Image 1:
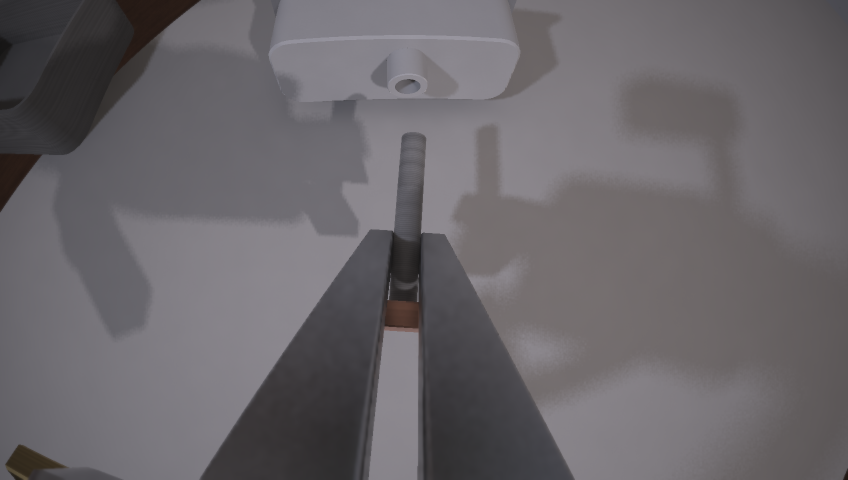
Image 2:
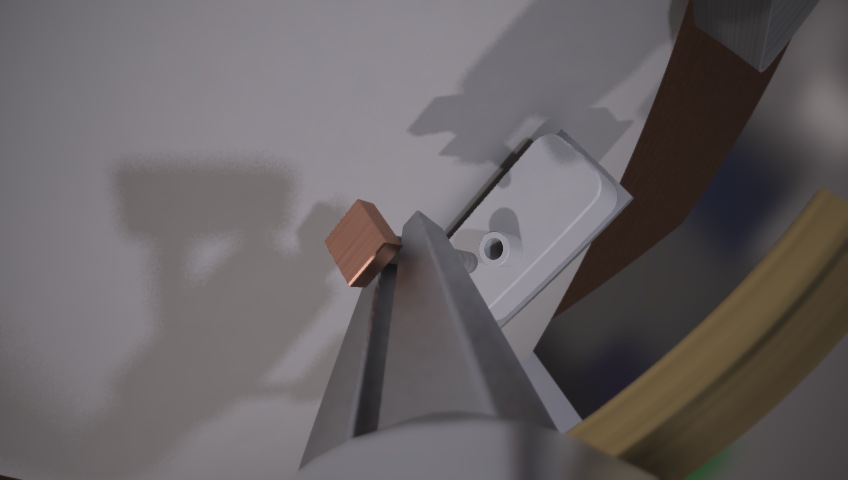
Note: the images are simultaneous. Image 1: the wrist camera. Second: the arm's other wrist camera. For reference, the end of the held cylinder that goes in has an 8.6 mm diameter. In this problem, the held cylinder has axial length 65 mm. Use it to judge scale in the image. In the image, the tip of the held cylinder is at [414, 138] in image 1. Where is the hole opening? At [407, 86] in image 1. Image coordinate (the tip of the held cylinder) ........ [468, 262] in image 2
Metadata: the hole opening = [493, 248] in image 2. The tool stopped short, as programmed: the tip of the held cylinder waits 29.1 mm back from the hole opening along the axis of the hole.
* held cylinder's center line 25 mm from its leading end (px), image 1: [409, 205]
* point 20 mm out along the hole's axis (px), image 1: [409, 129]
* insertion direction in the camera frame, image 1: [-0.05, -0.97, 0.26]
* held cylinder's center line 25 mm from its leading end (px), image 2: [433, 256]
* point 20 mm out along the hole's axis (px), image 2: [469, 246]
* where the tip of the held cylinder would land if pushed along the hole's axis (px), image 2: [504, 264]
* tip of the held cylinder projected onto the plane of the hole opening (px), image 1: [410, 72]
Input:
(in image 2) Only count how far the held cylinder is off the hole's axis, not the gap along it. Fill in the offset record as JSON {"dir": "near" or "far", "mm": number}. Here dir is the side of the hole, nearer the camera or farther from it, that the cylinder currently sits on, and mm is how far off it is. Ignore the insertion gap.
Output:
{"dir": "near", "mm": 6}
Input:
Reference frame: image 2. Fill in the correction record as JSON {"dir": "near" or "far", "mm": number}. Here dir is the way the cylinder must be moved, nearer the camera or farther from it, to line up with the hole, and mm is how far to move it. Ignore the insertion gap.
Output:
{"dir": "far", "mm": 6}
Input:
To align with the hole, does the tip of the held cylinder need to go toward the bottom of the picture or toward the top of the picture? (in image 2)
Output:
up
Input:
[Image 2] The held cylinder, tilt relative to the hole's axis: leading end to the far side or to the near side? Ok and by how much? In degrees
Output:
5° to the far side
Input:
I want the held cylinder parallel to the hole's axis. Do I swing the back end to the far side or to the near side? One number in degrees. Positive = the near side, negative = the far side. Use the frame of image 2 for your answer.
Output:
-5
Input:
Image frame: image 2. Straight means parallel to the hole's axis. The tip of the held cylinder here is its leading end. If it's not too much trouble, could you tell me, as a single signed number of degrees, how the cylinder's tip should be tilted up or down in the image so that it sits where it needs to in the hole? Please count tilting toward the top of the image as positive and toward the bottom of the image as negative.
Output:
+3°
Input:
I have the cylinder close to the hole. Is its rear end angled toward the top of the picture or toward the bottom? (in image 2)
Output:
Top
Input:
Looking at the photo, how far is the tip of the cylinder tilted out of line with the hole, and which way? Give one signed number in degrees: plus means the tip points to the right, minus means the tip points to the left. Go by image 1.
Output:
6°
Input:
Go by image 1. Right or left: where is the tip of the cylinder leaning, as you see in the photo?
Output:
right
